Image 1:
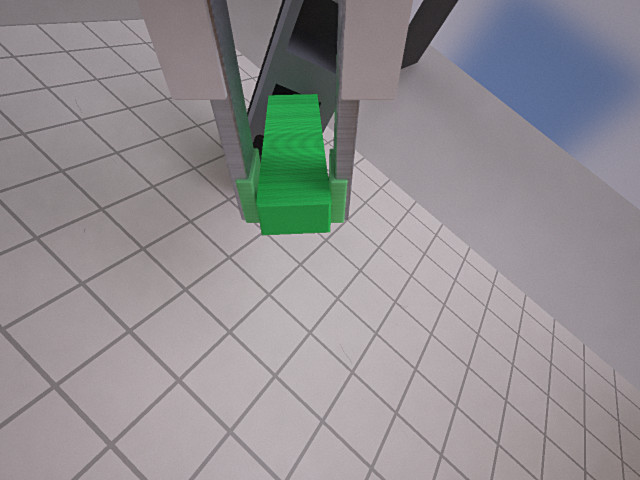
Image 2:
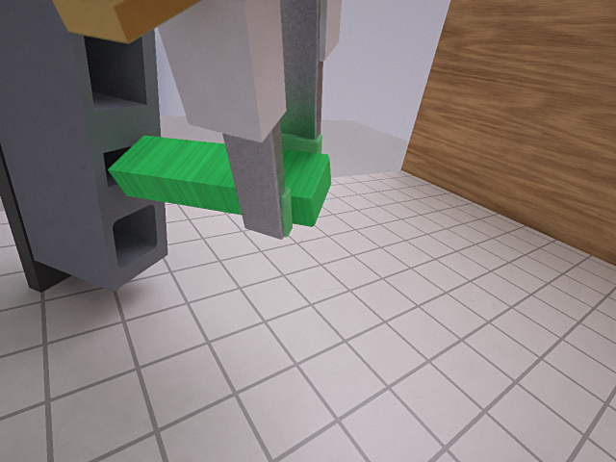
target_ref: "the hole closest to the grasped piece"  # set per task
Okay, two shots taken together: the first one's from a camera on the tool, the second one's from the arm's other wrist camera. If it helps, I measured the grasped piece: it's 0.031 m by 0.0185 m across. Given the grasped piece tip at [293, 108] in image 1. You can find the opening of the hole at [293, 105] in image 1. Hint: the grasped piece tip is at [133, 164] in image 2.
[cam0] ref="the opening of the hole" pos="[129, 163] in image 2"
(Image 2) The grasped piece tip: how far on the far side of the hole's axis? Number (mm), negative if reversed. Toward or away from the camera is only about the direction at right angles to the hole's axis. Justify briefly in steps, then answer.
Image 2: tip at [133, 164], hole at [129, 163]
Image 1: tip at [293, 108], hole at [293, 105]
Let g be the gap along the axis, d the offset away from image 2's camera, and s the offset downward in image 2
s ≈ 0.0 mm
In image 2 it looks 2.2 mm out along the axis: 0.73 g + 0.68 d = 2.2
In image 1 it looks 0.1 mm across the axis (right is positive): 0.73 d - 0.68 s = 0.1
Solving: g = 2.9 mm, d = 0.1 mm
So: 0.1
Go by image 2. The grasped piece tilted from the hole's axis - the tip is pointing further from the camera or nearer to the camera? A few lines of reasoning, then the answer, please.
If it were straight, the grasped piece would be seen about 48° from end-on
It's seen about 45° from end-on
Its tail end leans 48 - 45 = 3° nearer to the camera, so its tip points further from the camera
So: Further
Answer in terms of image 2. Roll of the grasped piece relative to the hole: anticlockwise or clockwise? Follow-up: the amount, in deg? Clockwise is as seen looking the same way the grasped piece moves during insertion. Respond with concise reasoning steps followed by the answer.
Across its tip, its midline runs from [126, 153] to [140, 176]
Matched to the hole, that would run from [130, 150] to [136, 178]
So it's rolled about 24° anticlockwise
So: 24° anticlockwise
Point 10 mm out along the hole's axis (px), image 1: [293, 114]
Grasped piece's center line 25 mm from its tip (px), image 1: [294, 125]
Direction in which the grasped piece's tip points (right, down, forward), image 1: [-0.06, -0.70, 0.71]
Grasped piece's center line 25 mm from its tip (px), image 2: [170, 169]
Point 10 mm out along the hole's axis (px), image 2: [143, 167]
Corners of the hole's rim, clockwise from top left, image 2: [103, 152], [148, 142], [150, 172], [108, 187]
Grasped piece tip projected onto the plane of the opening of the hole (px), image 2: [129, 163]
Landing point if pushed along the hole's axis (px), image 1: [294, 105]
